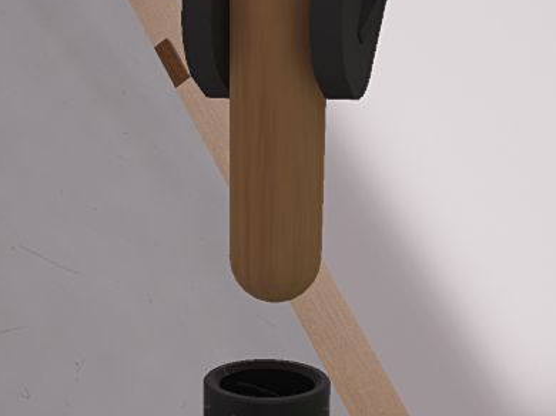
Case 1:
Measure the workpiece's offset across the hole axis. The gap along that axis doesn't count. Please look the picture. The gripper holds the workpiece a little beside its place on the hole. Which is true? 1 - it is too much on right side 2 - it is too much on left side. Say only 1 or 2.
1
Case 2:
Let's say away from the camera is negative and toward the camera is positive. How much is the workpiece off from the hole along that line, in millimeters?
-4 mm
